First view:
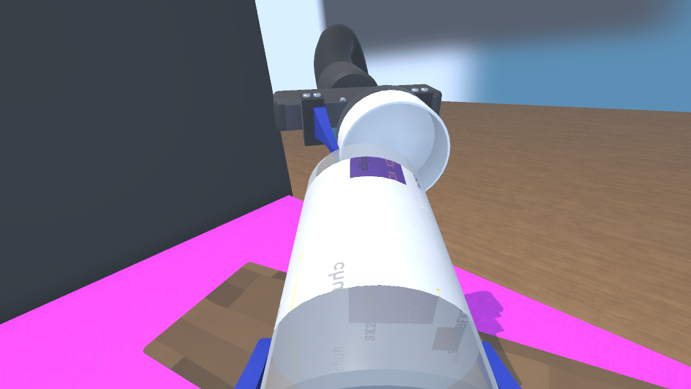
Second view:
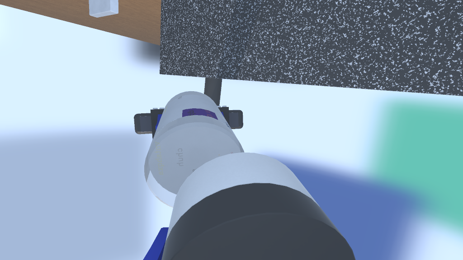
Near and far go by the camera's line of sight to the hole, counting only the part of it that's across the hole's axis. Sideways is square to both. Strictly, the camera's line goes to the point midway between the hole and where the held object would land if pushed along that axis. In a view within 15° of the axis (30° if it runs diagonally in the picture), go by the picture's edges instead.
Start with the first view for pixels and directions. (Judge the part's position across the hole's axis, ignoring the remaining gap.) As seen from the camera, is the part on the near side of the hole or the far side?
far

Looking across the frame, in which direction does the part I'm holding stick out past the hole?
To the left.

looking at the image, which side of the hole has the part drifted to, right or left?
left

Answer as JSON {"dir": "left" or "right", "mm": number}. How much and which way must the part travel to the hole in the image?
{"dir": "right", "mm": 24}

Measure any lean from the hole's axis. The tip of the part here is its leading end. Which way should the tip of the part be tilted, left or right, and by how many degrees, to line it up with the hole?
Left, 5 degrees

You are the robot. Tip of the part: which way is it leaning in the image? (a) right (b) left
a

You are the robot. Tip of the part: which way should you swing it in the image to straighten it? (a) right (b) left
b
